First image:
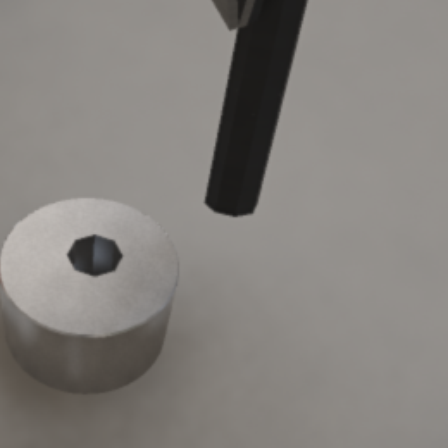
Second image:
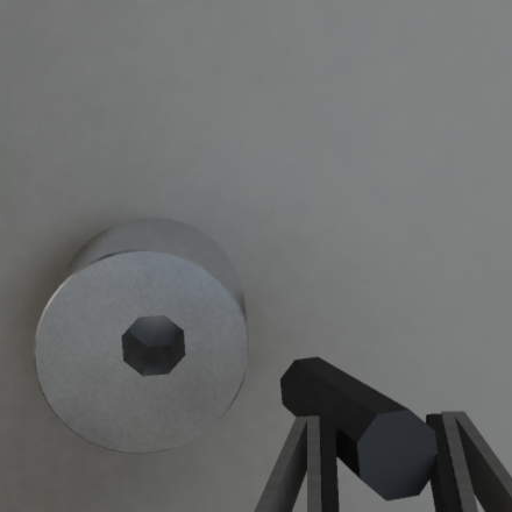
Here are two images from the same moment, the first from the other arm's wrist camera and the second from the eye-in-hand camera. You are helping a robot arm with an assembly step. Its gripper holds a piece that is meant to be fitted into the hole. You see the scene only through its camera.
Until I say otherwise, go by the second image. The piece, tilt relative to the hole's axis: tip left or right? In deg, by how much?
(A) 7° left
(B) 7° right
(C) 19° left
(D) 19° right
A
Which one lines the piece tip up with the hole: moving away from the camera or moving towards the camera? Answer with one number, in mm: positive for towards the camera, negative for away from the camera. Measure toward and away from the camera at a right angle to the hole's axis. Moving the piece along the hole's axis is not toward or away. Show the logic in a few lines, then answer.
The second image: tip at (309, 387), hole at (153, 345)
The first image: tip at (230, 203), hole at (94, 255)
Let g be the gap along the axis, d the offset away from the second image's camera, and s the offset to the right in the second image
s ≈ 32.2 mm
In the second image it looks 4.5 mm out along the axis: 0.38 g + 0.9 d - 0.2 s = 4.5
In the first image it looks 14.2 mm out along the axis: 0.66 g - 0.68 d + 0.31 s = 14.2
Solving: g = 13.2 mm, d = 6.6 mm
Answer: 6.6
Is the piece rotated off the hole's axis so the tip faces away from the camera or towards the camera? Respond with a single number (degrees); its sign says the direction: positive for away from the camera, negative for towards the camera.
15
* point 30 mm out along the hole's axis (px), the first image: (101, 164)
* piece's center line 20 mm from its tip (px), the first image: (248, 123)
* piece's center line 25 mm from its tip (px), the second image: (340, 410)
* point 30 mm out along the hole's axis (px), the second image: (143, 409)
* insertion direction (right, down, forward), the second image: [-0.11, -0.10, 0.99]
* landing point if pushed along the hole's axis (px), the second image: (302, 362)
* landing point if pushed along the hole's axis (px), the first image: (220, 240)
